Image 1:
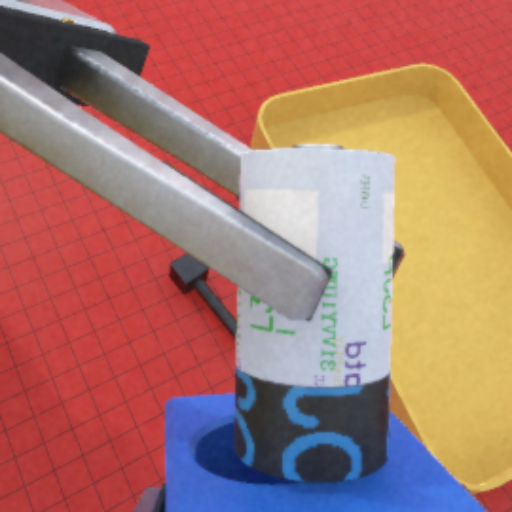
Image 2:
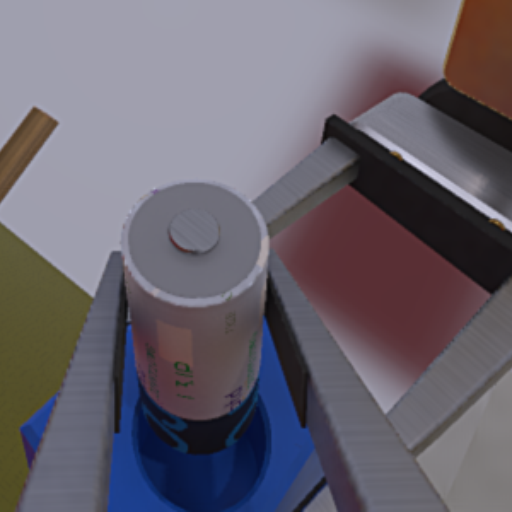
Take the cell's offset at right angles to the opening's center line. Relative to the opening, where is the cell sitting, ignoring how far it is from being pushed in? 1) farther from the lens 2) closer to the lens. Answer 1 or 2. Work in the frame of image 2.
1
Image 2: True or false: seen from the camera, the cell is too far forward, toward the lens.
False
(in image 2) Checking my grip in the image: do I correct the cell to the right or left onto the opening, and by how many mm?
Right, 1 mm
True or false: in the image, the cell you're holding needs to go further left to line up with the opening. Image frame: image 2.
False
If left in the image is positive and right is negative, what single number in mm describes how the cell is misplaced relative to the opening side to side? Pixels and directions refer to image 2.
+1 mm
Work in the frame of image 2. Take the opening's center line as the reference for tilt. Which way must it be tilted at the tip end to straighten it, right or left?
left
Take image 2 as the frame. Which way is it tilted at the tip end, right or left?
right
